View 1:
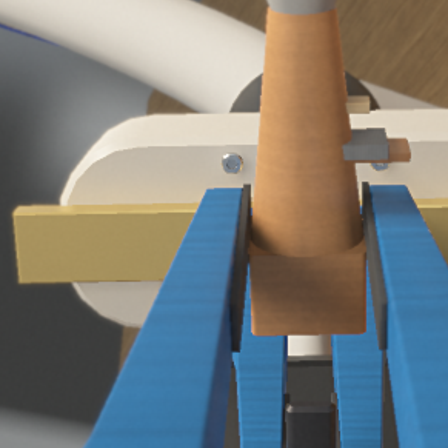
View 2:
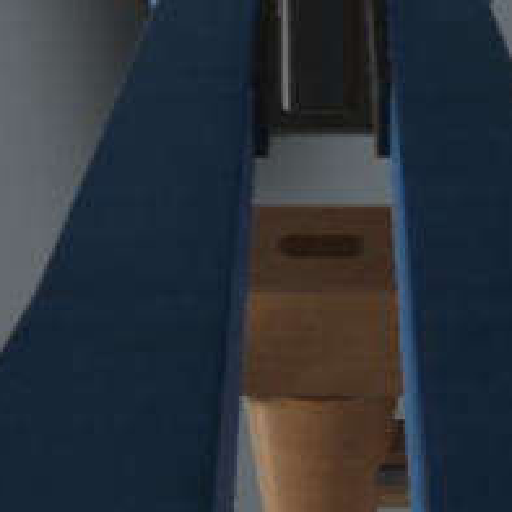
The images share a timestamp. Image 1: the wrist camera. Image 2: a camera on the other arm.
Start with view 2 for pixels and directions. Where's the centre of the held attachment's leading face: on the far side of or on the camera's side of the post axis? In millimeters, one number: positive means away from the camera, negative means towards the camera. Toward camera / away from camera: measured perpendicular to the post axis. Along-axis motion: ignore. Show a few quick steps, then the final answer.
Leading end at (321, 245), post at (322, 107)
Gap along the axis ≈ 9.8 mm
Pushed straight on, it lands at (321, 149)
Its miss has a component of 41.5 px towards the camera
Scale that way ≈ 8.19 px/mm
Offset = 41.5 / 8.19 = 5.1 mm
Final answer: -5.1

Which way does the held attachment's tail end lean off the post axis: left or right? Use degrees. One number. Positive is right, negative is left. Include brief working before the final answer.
Leading end at (321, 245)
30 mm back along its center line: (321, 504)
If it were straight, that would be at (321, 504)
The difference has a component of 0.5 px left
At about 11.46 px/mm, that's 0.5 / 11.46 = 0.0 mm
Its tail end leans asin(0.0 / 30) = 0° that way
Final answer: 0

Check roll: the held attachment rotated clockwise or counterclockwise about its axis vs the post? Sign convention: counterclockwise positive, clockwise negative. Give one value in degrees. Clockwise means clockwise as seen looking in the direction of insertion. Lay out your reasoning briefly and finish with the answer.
Across its leading end, its midline runs from (232, 245) to (411, 245)
Matched to the post, that would run from (232, 245) to (411, 245)
So it's rolled about 0°
Final answer: 0
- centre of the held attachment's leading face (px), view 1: (308, 315)
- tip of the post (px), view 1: (310, 403)
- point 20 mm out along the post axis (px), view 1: (308, 263)
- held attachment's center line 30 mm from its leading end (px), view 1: (304, 92)
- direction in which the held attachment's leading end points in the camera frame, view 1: [0.03, 0.93, 0.36]
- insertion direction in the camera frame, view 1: [0.02, 0.93, 0.36]
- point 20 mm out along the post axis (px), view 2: (322, 295)
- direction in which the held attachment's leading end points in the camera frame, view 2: [0.00, -0.87, -0.48]
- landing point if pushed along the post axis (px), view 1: (310, 380)
